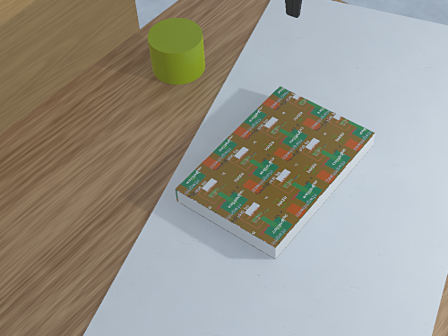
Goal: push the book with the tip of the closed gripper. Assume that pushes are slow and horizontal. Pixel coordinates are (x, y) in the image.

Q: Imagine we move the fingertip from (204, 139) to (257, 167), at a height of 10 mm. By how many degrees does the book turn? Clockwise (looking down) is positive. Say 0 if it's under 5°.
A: -11
